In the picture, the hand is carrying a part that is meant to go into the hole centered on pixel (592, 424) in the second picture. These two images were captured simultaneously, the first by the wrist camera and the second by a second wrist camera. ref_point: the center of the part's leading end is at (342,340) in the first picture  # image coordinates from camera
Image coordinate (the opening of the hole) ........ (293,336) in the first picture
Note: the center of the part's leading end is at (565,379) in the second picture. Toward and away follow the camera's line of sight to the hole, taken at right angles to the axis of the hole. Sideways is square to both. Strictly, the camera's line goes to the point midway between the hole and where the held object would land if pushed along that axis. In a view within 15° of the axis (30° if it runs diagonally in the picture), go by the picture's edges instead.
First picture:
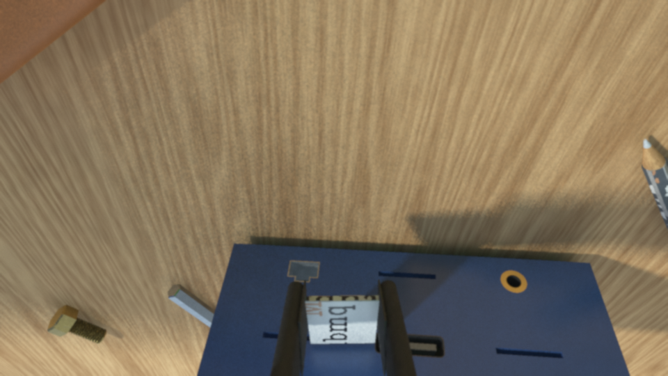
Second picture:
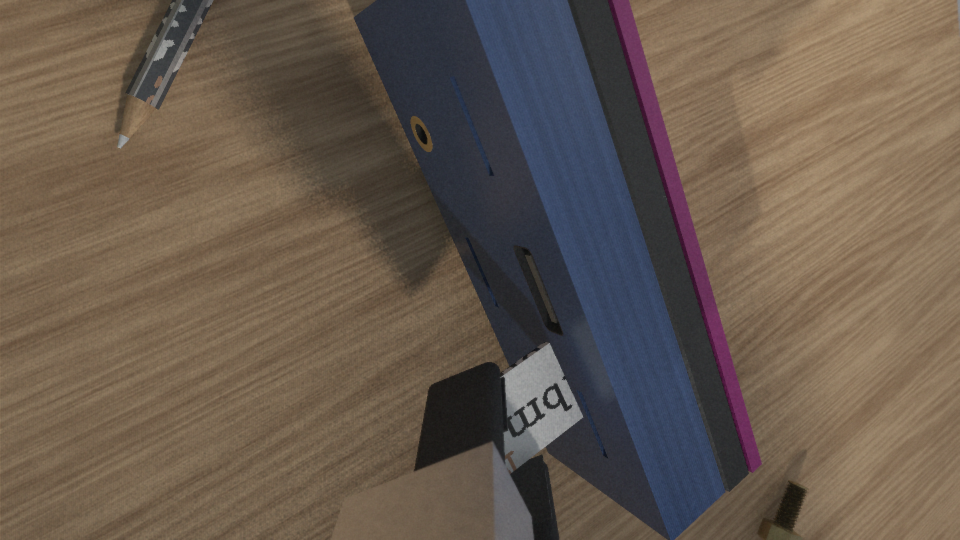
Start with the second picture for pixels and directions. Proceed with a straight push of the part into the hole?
No. Turn the part 5 deg clockwise, as seen from its tail end. Shift the part 14 mm toward the bottom of the picture and 13 mm away from the viewer. Then push it straight in.
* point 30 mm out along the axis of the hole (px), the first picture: (286,298)
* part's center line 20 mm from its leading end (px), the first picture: (342,315)
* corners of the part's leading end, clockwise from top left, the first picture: (311,338), (374,337), (374,343), (310,343)
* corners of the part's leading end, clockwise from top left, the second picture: (545,341), (549,342), (583,416), (579,414)
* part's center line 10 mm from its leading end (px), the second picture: (536,400)
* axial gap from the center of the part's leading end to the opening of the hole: 3 mm
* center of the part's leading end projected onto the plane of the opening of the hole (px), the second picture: (574,372)
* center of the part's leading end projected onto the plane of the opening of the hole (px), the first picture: (342,344)
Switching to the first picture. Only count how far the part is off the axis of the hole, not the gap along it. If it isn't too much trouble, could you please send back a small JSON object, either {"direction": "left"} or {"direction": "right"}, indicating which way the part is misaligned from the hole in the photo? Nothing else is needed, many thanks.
{"direction": "right"}
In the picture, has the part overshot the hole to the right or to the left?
It has overshot to the right.
